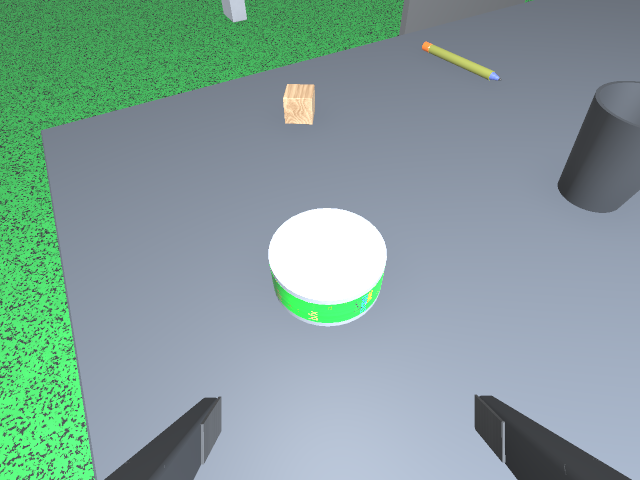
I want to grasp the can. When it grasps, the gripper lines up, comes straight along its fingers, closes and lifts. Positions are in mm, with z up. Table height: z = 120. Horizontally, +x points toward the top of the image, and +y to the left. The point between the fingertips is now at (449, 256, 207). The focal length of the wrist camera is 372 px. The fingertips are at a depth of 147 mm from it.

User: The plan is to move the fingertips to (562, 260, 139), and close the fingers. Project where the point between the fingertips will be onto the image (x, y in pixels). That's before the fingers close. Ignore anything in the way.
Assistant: (330, 275)

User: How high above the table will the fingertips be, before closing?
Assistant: 19 mm

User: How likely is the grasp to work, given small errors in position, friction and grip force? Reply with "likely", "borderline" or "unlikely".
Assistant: likely
